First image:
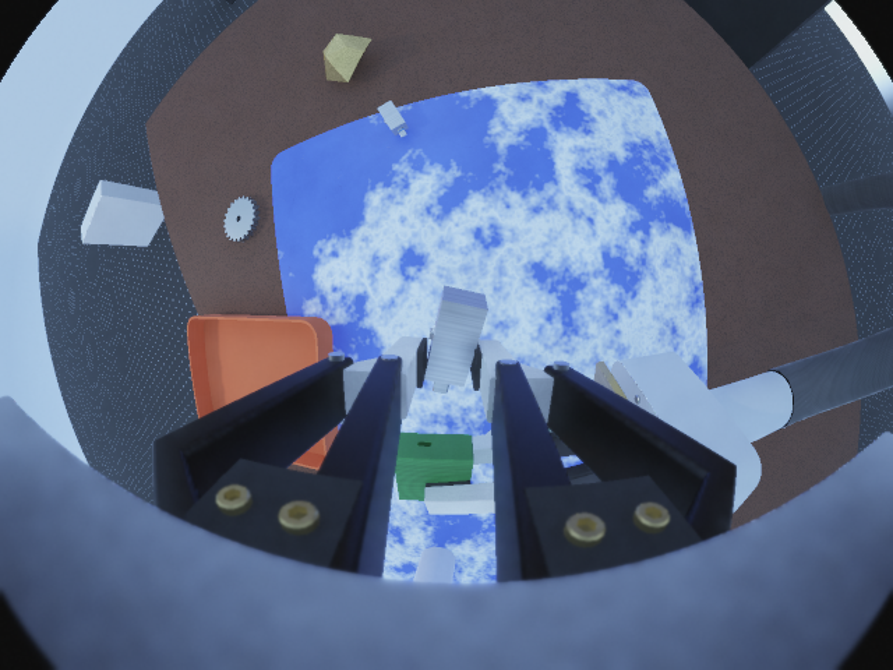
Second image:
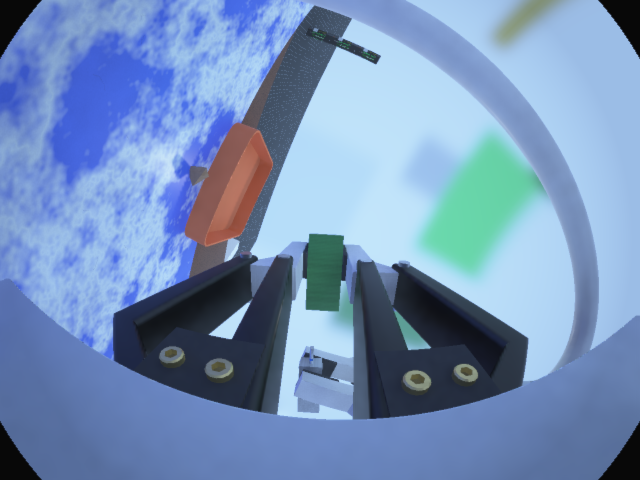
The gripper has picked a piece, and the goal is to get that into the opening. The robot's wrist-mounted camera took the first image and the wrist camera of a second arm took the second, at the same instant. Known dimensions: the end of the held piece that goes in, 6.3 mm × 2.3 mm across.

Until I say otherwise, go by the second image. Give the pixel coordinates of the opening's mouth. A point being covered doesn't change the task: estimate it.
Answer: (321,298)
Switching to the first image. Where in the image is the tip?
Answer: (439,391)
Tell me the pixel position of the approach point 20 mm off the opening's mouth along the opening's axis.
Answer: (423,412)
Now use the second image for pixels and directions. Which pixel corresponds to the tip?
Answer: (312,347)
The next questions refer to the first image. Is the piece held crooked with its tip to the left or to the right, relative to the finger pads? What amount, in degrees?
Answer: Left, 10.6°
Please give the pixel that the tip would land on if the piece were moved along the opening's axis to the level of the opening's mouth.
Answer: (438,438)
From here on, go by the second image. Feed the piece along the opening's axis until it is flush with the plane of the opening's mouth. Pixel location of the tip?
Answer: (314,301)
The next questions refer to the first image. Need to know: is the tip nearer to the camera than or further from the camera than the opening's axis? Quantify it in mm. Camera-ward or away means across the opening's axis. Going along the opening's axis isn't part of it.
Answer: Further, 3.2 mm
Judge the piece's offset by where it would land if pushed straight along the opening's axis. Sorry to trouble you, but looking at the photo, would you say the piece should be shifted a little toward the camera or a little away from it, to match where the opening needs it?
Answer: toward
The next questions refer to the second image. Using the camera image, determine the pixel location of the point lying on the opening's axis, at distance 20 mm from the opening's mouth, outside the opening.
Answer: (319,329)
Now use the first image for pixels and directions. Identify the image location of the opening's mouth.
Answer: (424,443)
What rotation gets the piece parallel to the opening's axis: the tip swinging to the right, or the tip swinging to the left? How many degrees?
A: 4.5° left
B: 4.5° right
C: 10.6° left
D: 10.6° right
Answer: D
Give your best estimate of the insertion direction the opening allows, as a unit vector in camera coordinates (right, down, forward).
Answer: [-0.03, 0.87, 0.50]
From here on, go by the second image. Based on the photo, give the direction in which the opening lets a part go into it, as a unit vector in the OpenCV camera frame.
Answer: [0.05, -1.00, -0.03]
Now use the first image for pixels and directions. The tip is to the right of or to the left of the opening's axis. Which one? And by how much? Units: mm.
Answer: Right, 6.6 mm
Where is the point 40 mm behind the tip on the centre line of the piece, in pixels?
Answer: (463,302)
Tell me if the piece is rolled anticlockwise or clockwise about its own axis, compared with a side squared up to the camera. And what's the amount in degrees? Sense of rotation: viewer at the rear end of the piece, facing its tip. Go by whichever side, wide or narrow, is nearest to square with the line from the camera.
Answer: Unclear from this view: probably between 9.0° clockwise and 22.0° anticlockwise. A closer look or another angle would help.
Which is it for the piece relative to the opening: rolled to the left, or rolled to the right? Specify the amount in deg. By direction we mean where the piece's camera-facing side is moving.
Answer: Left, 1.2°
